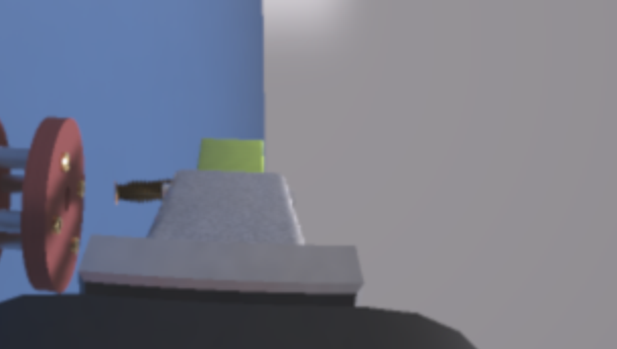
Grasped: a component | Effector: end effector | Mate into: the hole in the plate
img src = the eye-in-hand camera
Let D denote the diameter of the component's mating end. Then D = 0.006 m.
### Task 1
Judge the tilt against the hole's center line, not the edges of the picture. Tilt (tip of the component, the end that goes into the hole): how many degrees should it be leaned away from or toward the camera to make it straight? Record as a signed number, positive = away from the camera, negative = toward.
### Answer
11°
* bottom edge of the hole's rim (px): (66,212)
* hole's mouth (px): (67,199)
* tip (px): (114,192)

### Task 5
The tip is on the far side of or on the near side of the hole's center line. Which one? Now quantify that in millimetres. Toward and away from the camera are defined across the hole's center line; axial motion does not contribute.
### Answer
Can't tell exactly from this view: somewhere between 2.0 mm to the far side and 12.0 mm to the far side. I'd look again from closer, or from another side.
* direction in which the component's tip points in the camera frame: [-0.99, 0.03, -0.16]
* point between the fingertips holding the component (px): (230,180)
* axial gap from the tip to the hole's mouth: 10.6 mm

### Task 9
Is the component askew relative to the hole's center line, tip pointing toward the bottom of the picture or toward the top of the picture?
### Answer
down

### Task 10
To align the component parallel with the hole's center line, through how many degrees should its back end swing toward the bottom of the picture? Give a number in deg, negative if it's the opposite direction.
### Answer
6
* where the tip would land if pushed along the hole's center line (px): (71,189)
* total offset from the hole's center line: 5.0 mm
